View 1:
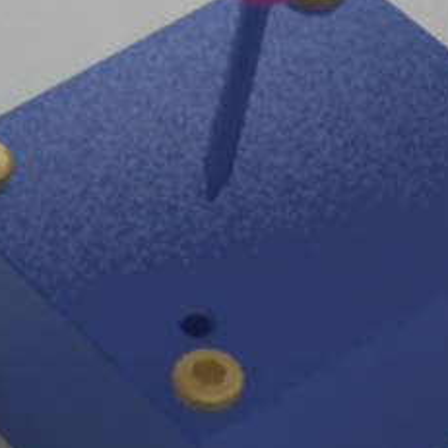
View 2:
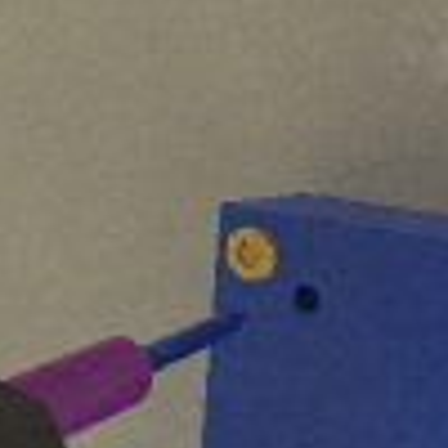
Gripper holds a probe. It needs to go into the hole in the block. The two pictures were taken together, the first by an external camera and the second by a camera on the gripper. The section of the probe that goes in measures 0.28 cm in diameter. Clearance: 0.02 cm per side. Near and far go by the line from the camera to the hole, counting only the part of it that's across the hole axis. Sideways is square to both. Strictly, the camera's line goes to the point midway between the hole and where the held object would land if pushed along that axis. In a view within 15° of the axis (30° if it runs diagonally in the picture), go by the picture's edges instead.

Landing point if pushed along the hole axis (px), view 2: (304, 299)
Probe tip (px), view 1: (210, 201)
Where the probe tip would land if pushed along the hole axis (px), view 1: (197, 322)
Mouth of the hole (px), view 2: (304, 299)
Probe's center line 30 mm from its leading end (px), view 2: (113, 374)
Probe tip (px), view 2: (245, 315)
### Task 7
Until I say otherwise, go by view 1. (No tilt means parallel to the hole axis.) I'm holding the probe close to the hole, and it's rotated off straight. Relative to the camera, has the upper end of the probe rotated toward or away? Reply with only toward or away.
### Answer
away
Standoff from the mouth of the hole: 0.0180 m
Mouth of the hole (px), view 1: (196, 322)
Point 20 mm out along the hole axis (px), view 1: (211, 187)
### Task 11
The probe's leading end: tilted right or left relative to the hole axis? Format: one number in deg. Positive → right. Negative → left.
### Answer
-4.5
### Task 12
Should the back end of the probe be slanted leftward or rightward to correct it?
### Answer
It should be slanted leftward.
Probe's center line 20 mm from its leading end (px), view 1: (245, 48)
